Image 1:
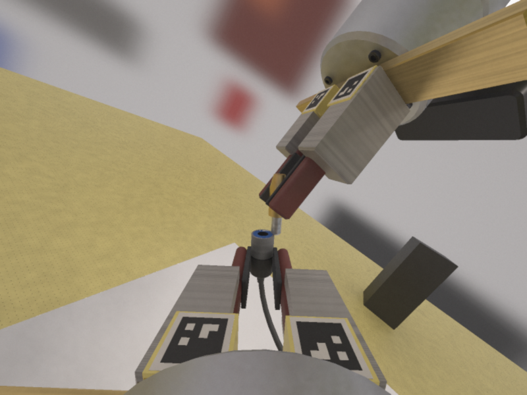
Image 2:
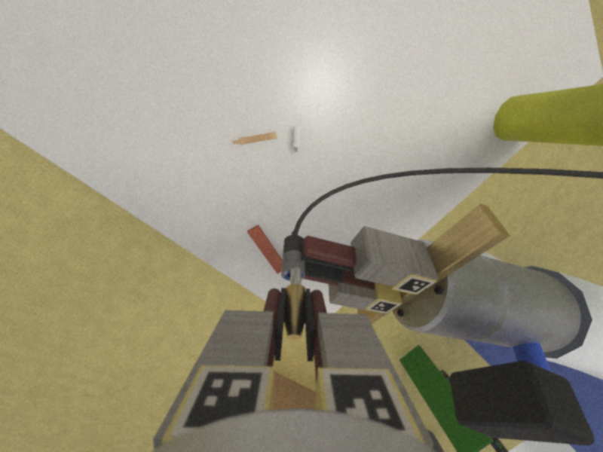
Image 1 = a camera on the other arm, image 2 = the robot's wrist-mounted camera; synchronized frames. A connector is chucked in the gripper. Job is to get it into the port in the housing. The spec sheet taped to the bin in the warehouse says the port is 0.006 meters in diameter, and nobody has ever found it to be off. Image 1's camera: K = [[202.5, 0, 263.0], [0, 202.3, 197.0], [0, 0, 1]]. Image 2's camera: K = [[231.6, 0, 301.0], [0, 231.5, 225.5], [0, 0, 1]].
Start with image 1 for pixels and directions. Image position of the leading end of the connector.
(275, 233)
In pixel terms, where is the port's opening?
(262, 233)
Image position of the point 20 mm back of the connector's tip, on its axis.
(278, 198)
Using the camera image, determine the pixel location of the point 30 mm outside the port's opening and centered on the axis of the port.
(265, 179)
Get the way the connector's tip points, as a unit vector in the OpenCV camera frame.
[-0.05, 0.97, 0.24]
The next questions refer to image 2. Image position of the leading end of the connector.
(296, 268)
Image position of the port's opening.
(293, 275)
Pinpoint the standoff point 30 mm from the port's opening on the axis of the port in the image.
(290, 334)
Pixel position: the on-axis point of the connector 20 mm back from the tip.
(295, 306)
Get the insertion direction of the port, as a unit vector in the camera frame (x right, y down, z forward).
[0.01, -0.74, 0.67]
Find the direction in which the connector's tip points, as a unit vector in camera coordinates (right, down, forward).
[0.01, -0.74, 0.67]
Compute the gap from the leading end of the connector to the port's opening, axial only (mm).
0
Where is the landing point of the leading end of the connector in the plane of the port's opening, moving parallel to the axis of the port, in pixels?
(296, 268)
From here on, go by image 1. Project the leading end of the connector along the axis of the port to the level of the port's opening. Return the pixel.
(275, 234)
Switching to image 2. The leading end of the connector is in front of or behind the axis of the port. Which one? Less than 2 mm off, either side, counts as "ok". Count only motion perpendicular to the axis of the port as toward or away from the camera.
in front
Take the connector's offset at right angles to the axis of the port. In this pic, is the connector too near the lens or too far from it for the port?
Too near
